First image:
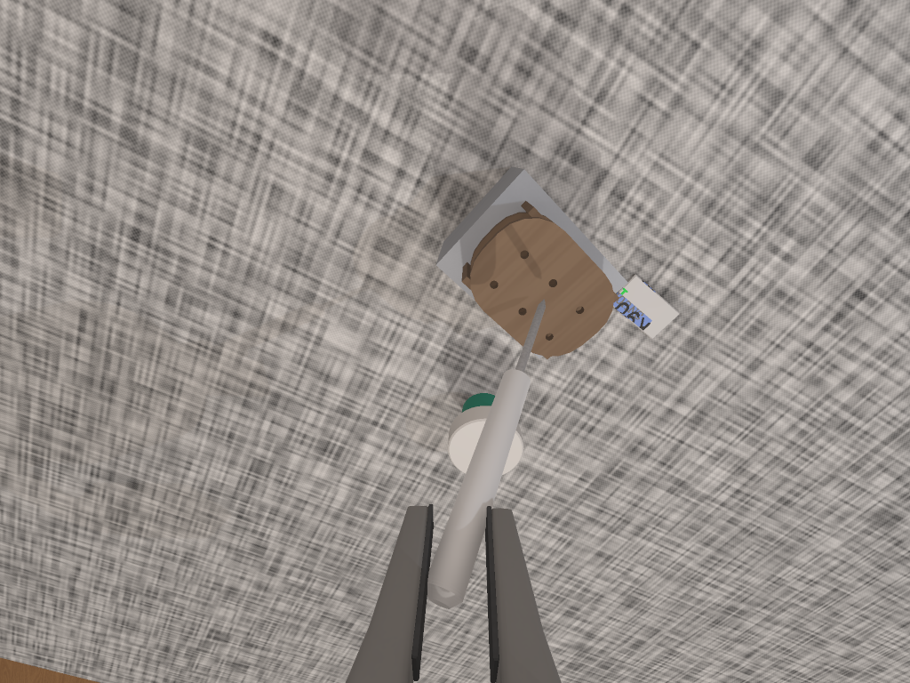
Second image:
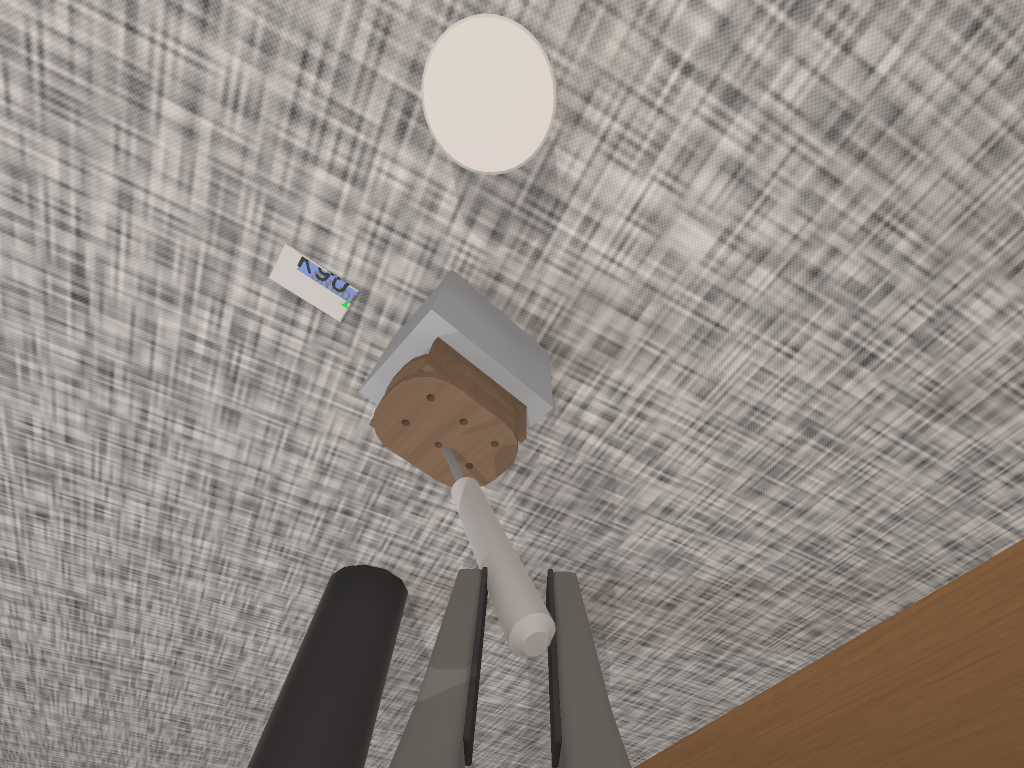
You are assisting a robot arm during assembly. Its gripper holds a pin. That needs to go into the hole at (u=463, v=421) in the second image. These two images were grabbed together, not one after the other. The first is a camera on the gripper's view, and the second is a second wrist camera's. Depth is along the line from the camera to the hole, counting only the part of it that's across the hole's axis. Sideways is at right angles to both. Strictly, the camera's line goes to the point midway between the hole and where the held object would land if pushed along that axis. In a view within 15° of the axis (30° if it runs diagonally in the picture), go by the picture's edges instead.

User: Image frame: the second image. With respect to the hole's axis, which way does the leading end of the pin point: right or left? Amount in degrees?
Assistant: 13.4 degrees left
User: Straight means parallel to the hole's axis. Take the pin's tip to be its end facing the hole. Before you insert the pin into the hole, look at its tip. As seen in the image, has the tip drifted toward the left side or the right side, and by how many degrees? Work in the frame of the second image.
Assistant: The left side, 13.4 degrees
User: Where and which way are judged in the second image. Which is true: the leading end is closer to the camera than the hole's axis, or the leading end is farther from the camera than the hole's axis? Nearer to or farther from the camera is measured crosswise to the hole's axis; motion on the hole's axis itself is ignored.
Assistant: Farther
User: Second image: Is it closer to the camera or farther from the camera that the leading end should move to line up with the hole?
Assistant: Closer
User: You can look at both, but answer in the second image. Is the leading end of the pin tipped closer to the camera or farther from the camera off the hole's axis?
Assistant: Farther
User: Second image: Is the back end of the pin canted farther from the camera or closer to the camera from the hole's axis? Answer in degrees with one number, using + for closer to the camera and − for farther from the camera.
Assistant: +24.1
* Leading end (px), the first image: [544, 299]
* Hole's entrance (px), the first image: [522, 311]
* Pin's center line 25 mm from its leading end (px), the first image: [528, 343]
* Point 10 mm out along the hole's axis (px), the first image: [525, 321]
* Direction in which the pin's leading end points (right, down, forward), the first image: [0.34, -0.67, 0.66]
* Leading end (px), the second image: [445, 446]
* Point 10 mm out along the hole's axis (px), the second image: [460, 437]
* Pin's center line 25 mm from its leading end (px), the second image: [456, 470]
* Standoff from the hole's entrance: 6.4 mm
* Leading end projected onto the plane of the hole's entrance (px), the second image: [447, 436]
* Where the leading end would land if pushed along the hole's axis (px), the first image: [541, 294]
